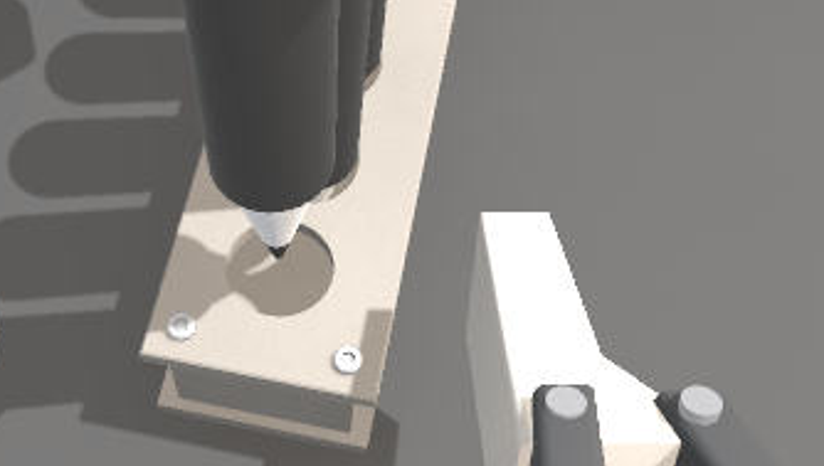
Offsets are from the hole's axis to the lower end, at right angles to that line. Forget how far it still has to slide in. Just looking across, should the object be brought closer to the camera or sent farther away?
farther away
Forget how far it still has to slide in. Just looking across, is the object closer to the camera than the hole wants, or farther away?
closer
